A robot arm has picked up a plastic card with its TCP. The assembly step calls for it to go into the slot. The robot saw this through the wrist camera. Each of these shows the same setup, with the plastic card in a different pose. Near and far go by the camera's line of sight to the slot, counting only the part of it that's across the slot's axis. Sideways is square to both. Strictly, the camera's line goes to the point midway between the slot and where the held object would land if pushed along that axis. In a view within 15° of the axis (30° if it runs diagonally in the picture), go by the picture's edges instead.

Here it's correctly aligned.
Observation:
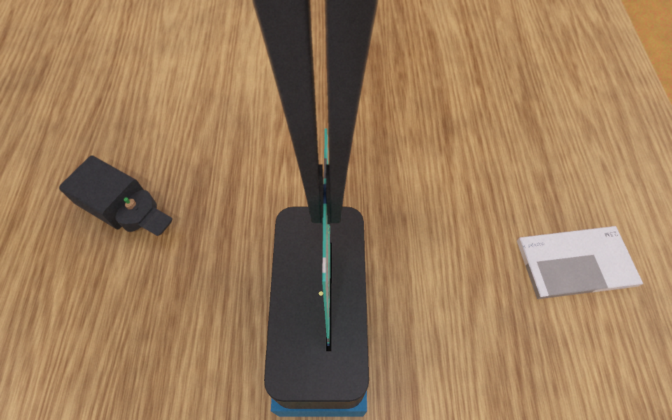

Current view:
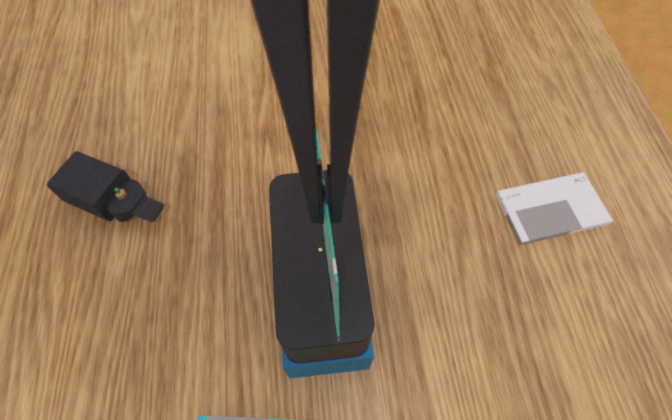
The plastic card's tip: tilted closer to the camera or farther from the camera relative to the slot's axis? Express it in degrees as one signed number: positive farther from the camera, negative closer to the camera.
1
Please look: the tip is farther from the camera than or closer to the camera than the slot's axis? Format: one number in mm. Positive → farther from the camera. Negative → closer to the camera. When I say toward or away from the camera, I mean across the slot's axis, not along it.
-23
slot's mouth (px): (327, 248)
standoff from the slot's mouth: 10 mm

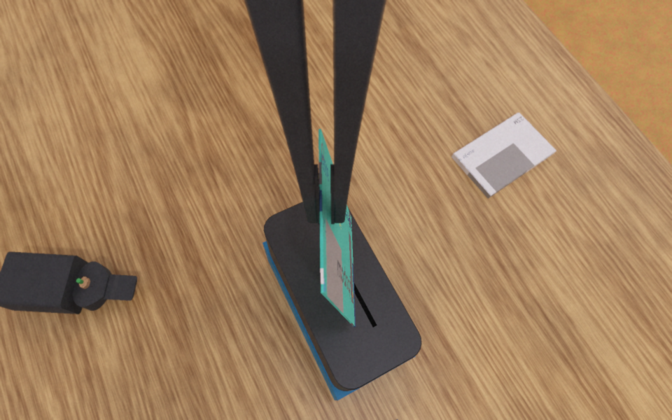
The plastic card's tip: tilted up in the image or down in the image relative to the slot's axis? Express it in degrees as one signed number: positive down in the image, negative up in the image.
-2
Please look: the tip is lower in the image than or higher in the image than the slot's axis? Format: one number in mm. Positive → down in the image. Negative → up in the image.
0
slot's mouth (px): (348, 277)
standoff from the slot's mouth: 16 mm

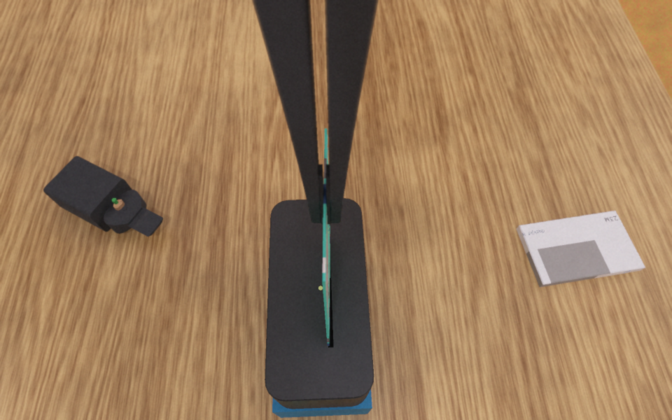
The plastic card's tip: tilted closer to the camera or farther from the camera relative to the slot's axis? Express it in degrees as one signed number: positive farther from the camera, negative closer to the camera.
0
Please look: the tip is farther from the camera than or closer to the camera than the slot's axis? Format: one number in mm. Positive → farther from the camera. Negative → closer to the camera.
0
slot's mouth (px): (329, 287)
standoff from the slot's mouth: 0 mm

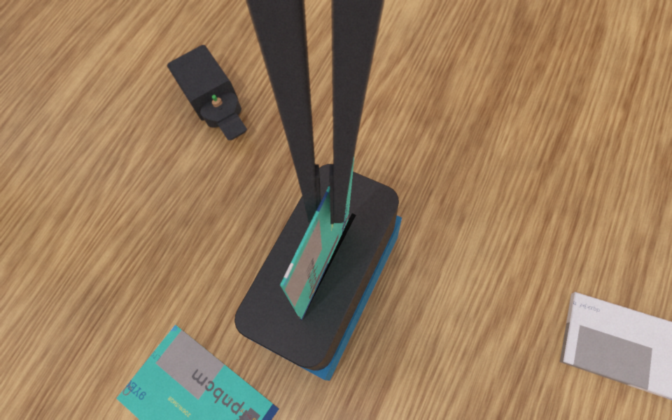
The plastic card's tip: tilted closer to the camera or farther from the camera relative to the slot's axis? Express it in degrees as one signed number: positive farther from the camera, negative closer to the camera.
2
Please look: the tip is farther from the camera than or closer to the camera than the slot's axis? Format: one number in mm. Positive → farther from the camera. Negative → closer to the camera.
-3
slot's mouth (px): (329, 261)
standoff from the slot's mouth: 1 mm

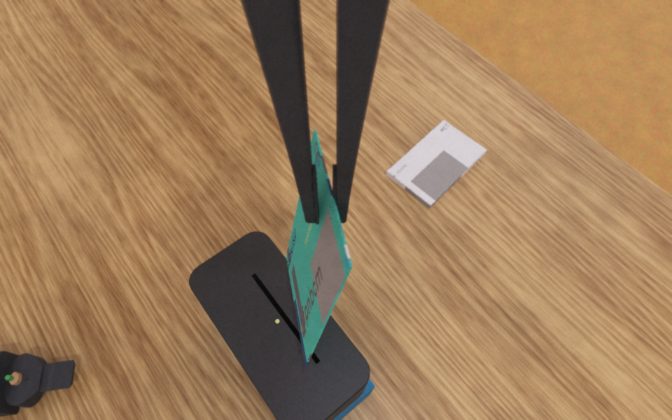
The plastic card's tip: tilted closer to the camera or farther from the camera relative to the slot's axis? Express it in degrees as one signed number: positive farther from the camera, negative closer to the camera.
-4
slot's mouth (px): (284, 316)
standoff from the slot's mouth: 15 mm

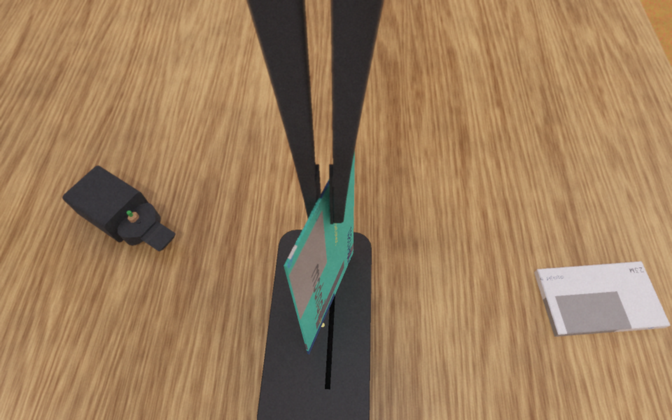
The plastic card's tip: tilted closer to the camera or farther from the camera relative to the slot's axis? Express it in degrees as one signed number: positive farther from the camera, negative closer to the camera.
-4
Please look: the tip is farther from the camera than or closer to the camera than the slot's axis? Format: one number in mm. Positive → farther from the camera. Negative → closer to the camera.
11
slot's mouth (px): (331, 325)
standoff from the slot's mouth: 3 mm

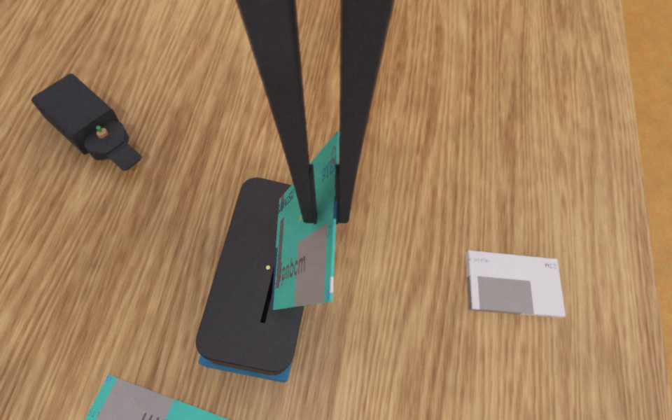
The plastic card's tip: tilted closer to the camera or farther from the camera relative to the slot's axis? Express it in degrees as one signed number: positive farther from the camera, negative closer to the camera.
7
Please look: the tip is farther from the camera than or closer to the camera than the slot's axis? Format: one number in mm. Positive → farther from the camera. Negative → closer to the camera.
3
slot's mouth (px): (275, 269)
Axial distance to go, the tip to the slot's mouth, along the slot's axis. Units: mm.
Unclear when looking along the axis: about 5 to 29 mm. A look from the side would settle it.
